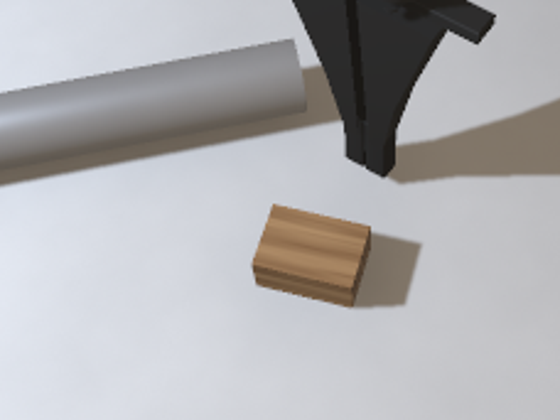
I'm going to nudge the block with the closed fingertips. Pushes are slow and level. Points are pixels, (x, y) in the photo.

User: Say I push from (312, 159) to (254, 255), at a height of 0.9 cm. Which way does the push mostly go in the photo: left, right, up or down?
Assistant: down

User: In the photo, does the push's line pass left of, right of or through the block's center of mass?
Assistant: Left of it

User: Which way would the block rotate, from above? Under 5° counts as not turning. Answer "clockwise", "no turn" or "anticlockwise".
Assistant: anticlockwise
